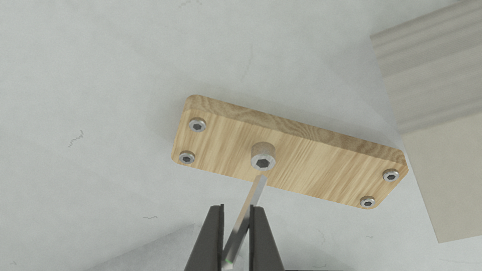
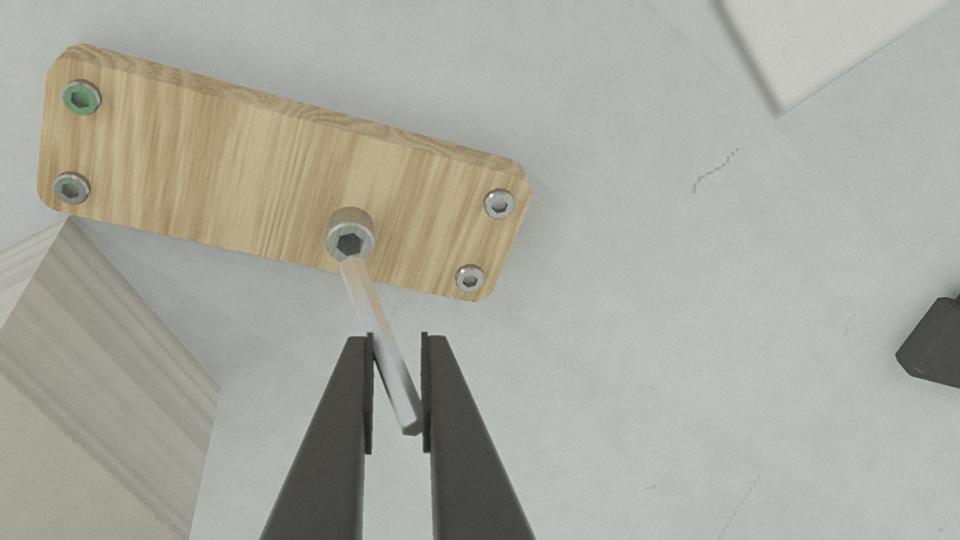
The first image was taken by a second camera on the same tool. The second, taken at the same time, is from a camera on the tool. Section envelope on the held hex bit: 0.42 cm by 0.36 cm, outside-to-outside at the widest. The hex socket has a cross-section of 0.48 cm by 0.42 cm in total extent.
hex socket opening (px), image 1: (262, 163)
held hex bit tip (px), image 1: (262, 178)
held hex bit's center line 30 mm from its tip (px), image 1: (231, 250)
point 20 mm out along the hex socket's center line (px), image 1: (261, 214)
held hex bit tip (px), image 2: (350, 264)
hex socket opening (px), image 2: (350, 244)
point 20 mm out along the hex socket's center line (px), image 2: (348, 312)
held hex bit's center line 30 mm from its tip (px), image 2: (405, 401)
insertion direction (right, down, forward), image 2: [-0.12, -0.53, 0.84]
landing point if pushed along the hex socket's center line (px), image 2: (351, 244)
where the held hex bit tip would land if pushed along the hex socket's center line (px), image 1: (262, 163)

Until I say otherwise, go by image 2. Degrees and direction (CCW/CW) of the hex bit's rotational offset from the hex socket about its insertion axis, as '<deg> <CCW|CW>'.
17 CCW

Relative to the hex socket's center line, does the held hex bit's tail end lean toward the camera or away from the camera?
away

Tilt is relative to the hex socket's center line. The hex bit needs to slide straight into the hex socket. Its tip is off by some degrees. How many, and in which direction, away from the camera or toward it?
9 degrees, toward the camera.

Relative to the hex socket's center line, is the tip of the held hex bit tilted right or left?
left

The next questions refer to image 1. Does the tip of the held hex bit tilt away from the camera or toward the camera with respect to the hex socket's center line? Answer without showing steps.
away

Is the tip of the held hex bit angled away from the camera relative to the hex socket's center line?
yes
